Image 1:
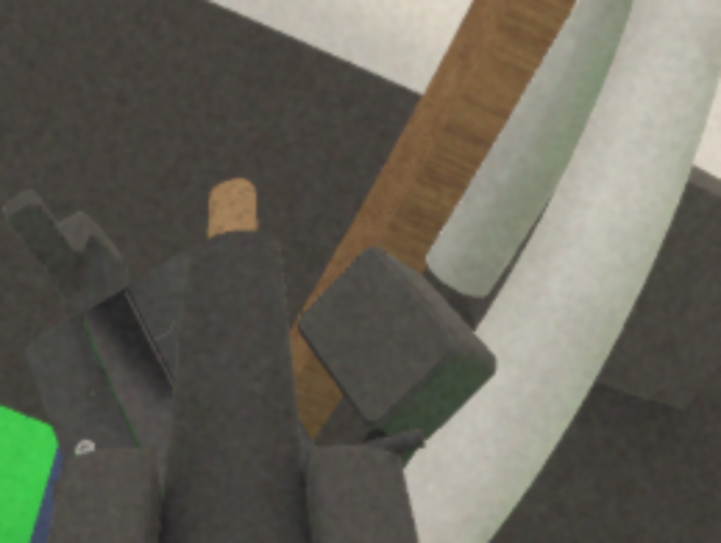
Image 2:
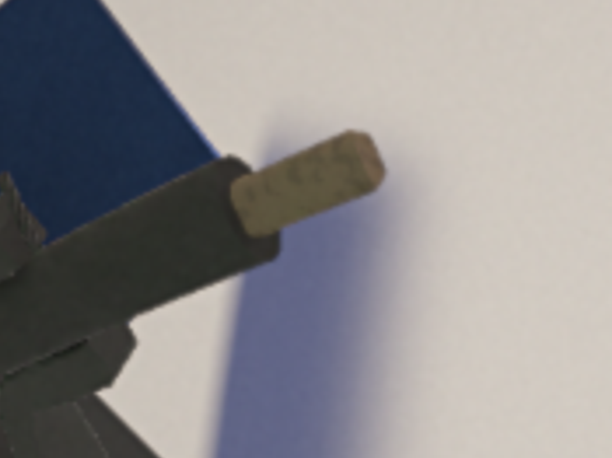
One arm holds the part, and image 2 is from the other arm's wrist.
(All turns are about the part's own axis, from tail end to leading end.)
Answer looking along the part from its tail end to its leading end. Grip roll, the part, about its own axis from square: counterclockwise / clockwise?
Counterclockwise
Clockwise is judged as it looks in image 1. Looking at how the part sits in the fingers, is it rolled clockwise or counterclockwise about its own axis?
Counterclockwise
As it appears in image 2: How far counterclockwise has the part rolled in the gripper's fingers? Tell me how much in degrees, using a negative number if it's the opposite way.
-17.3
